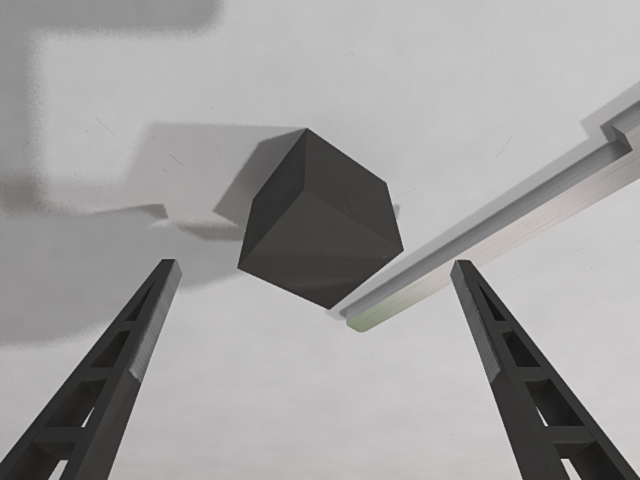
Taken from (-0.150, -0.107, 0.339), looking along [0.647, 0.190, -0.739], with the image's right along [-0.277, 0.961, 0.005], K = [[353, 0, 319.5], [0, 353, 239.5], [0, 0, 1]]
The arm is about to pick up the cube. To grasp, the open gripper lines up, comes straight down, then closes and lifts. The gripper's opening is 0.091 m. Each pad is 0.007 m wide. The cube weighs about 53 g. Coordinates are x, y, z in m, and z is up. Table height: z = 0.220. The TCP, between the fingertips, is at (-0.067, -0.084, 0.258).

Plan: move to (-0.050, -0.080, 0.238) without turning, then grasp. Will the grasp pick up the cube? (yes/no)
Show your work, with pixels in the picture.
Open fingertips: (201, 260) and (424, 261)
Their height above the table: 0.018 m
Way in: clear.
The fingers overlap it by 0.020 m from their tips.
They meet a corner or a slope.
That's too steep for friction to hold.
Answer: no

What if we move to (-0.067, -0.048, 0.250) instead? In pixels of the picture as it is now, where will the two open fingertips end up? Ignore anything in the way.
(285, 267) and (530, 268)

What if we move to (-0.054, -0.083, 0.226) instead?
(201, 230) and (416, 231)

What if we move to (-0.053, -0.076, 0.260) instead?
(199, 299) and (453, 299)
